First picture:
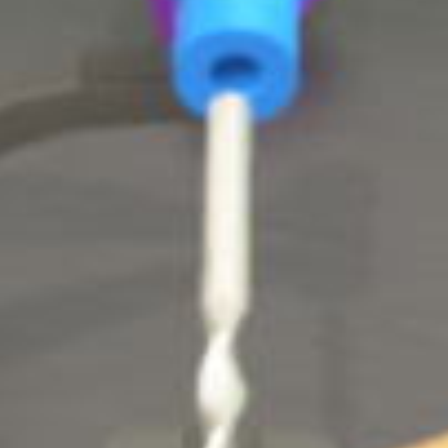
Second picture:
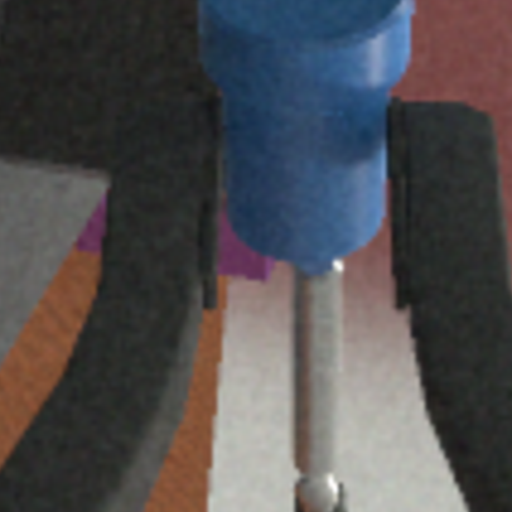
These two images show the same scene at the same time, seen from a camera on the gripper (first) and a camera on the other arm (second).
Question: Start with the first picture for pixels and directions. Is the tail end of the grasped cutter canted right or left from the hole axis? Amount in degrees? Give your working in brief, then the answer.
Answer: Leading end at (229, 106)
30 mm back along its center line: (224, 322)
If it were straight, that would be at (222, 322)
The difference has a component of 1.9 px right
At about 10.58 px/mm, that's 1.9 / 10.58 = 0.2 mm
Its tail end leans asin(0.2 / 30) = 0° that way
=> 0 degrees

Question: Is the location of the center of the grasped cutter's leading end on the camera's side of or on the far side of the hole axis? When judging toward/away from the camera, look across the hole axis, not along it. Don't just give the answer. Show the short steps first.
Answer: The first picture: leading end at (229, 106), hole at (235, 77)
The second picture: leading end at (317, 260), hole at (304, 206)
Let g be the gap along the axis, d the offset away from the first picture's camera, and s the offset to the right in the first picture
s ≈ -0.5 mm
In the first picture it looks 3.1 mm out along the axis: 0.65 g + 0.76 d = 3.1
In the second picture it looks 1.1 mm across the axis (right is positive): -1.0 d + 0.01 s = 1.1
Solving: g = 6.1 mm, d = -1.1 mm
=> camera's side
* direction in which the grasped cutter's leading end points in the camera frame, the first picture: [0.03, -0.79, 0.62]
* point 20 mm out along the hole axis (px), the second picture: (304, 360)
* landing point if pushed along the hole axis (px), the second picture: (317, 210)
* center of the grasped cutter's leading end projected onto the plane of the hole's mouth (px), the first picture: (231, 69)
